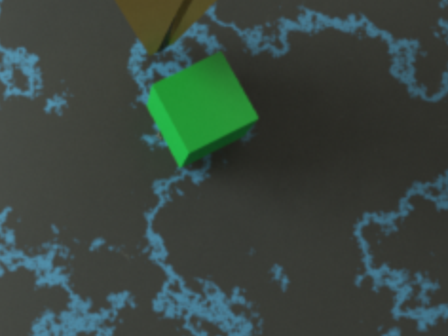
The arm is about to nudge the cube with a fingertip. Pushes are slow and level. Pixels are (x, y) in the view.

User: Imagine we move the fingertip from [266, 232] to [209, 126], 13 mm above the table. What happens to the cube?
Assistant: It slides along with almost no turn.
